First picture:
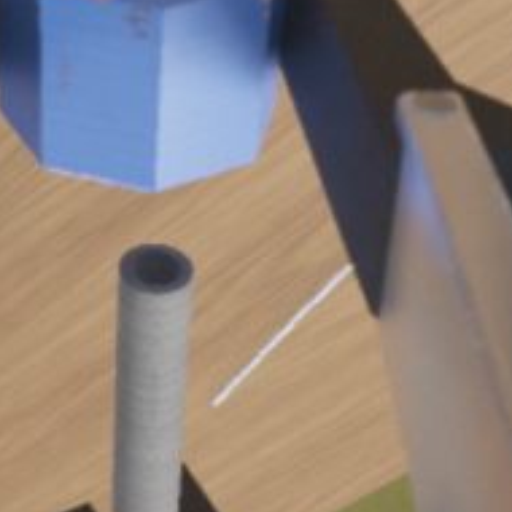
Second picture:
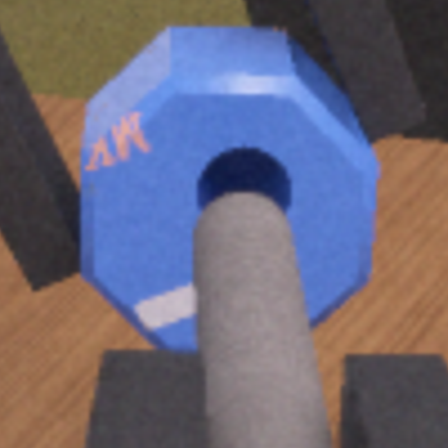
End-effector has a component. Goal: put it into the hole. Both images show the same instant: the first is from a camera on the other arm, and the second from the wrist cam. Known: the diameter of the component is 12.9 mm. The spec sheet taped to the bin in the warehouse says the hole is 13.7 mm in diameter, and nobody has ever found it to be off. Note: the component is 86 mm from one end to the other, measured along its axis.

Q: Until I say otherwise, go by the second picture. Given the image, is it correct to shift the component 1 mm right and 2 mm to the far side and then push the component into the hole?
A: Yes. It's already straight, so go ahead.
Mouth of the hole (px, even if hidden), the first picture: (162, 127)
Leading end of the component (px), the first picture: (155, 268)
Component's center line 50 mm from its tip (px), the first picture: (146, 469)
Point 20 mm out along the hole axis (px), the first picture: (158, 224)
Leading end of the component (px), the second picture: (242, 241)
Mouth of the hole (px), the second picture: (244, 193)
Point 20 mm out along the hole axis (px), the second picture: (249, 238)
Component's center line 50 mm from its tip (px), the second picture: (260, 396)
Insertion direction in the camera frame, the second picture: [-0.02, -0.43, 0.90]
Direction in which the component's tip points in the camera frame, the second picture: [-0.02, -0.43, 0.90]
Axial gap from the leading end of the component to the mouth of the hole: 27 mm
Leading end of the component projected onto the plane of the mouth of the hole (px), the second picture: (234, 178)
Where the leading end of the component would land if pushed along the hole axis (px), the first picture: (162, 136)
